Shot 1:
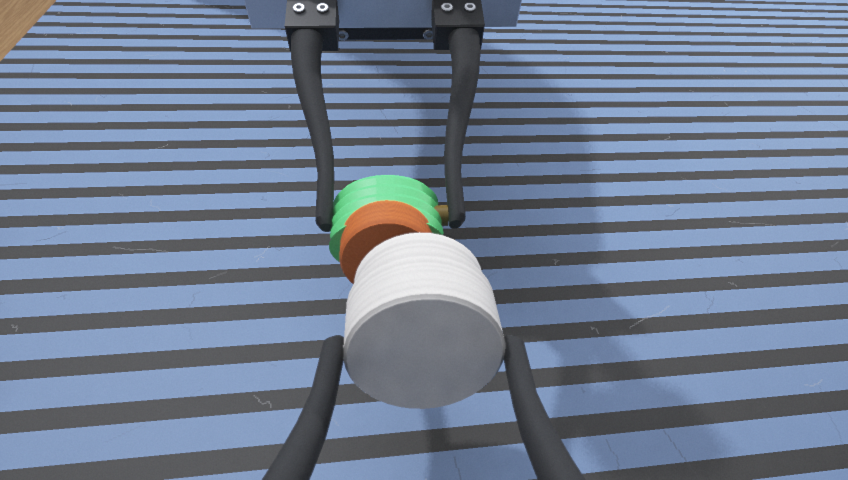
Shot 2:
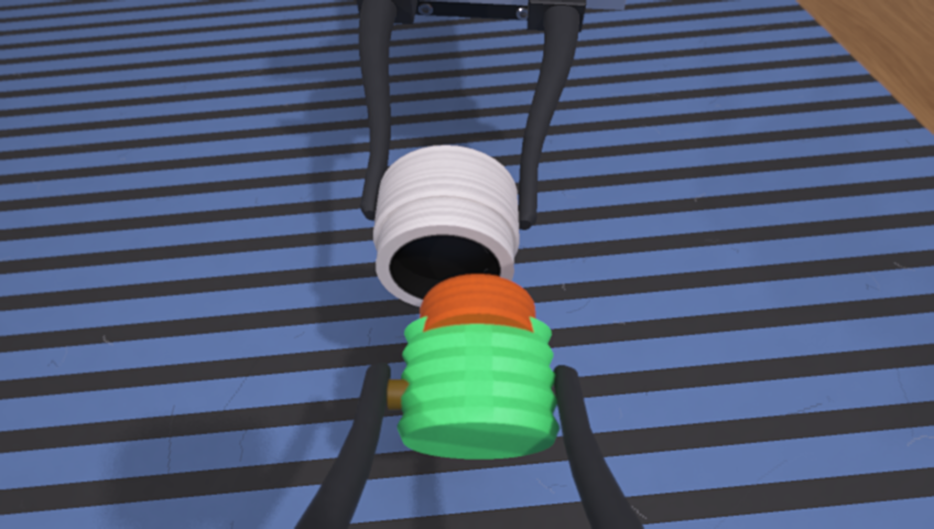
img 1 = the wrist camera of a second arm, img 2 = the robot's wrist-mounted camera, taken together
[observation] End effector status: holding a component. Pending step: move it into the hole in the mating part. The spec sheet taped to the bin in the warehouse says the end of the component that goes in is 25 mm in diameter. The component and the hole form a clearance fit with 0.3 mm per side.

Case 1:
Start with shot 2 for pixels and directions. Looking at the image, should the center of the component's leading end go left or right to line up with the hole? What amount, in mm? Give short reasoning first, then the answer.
Leading end at [477, 307], hole at [445, 271]
Gap along the axis ≈ 10.0 mm
Pushed straight in, it lands at [477, 271]
Its miss has a component of 32.7 px right
Scale that way ≈ 4.37 px/mm
Offset = 32.7 / 4.37 = 7.5 mm
Answer: 7.5 mm left

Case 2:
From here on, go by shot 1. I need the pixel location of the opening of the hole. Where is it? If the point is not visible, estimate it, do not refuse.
[418, 285]

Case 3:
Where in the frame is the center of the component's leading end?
[387, 261]

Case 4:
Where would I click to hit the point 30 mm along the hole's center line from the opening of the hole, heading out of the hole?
[413, 218]

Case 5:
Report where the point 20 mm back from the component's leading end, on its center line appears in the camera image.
[386, 219]

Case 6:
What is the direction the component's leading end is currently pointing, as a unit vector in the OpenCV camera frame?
[0.07, 0.57, -0.82]

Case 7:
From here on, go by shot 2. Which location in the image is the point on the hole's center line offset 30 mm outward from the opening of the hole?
[439, 389]

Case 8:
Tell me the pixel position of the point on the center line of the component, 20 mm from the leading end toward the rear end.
[478, 390]

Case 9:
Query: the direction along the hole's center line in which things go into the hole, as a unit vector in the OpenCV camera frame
[0.01, -0.78, 0.63]

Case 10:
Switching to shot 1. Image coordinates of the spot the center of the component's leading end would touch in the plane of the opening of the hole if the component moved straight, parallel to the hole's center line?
[388, 286]
